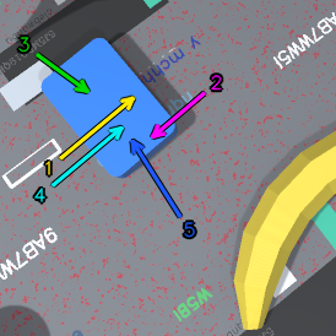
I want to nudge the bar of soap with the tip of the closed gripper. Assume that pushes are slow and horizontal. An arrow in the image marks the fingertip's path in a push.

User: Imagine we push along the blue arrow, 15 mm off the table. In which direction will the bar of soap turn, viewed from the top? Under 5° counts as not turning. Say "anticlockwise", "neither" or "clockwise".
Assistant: neither
